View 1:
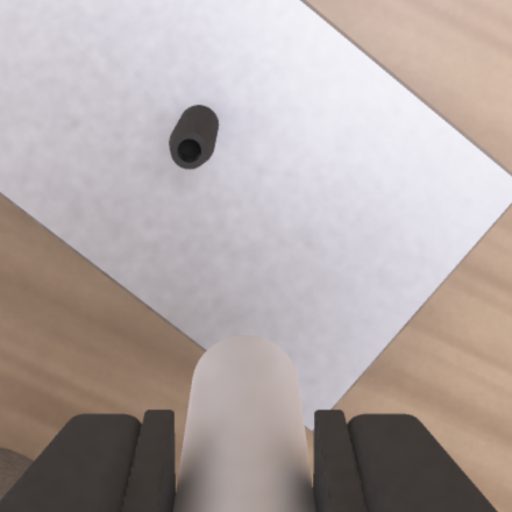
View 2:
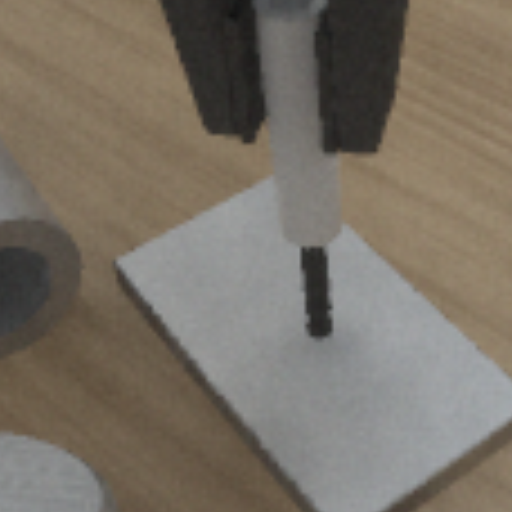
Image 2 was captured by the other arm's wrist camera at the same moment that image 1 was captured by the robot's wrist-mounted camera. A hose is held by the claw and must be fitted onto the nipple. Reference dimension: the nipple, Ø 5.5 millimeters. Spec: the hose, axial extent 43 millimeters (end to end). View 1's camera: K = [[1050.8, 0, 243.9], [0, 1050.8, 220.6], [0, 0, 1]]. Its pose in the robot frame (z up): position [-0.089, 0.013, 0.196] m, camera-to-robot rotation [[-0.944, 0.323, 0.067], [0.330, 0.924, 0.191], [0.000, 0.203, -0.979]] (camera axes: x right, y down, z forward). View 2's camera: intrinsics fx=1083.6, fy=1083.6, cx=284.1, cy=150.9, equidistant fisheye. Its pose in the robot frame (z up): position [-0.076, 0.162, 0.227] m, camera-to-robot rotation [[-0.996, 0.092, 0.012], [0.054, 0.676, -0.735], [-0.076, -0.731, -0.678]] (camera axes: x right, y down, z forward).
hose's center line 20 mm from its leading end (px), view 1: (244, 480)
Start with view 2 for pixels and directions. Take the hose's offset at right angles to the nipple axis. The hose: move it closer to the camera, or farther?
Farther
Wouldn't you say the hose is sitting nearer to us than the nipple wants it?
Yes
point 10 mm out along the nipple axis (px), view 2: (309, 205)
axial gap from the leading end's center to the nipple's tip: 25.2 mm
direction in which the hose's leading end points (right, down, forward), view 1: [0.00, -0.20, 0.98]
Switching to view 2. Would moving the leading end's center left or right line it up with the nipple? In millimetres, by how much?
0.0 mm
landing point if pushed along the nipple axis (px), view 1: (245, 307)
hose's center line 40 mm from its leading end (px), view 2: (292, 18)
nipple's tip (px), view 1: (189, 150)
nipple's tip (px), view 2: (312, 243)
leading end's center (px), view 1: (245, 384)
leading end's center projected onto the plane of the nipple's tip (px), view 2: (319, 325)
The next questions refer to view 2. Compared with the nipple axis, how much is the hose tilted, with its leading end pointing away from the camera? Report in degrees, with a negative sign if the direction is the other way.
0
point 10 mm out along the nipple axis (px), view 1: (184, 164)
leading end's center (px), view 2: (311, 226)
